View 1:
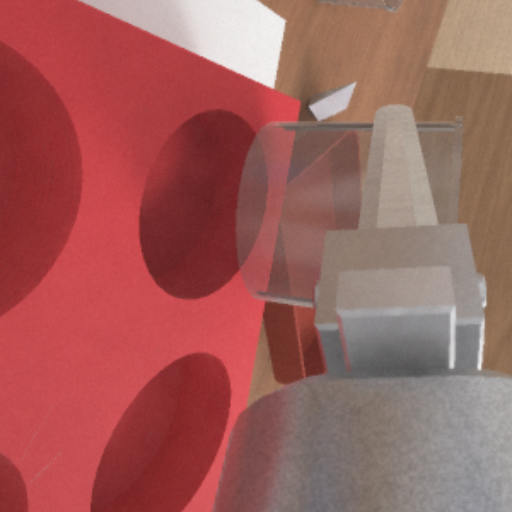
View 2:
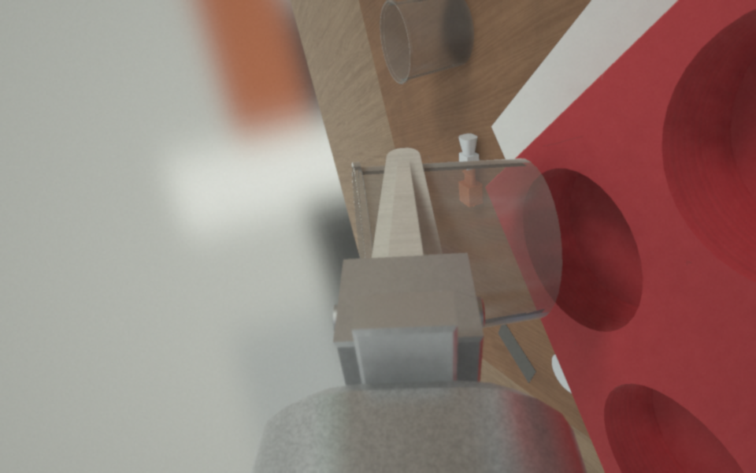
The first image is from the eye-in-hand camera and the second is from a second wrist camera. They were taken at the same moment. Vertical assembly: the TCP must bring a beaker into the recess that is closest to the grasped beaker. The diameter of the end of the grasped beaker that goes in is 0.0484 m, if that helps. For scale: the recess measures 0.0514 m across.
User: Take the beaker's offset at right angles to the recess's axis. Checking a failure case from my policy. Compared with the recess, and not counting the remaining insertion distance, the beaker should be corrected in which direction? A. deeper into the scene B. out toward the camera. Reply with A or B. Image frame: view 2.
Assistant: B
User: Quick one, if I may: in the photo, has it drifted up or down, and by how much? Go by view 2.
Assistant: Up, 8.2 mm
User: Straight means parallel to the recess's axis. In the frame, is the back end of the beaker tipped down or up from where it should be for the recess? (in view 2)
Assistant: up
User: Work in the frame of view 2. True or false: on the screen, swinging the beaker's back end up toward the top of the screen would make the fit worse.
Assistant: True
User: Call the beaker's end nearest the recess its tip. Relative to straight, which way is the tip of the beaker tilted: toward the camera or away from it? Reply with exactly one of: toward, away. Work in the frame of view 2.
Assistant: toward
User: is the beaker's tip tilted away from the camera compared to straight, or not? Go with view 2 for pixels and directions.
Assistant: no
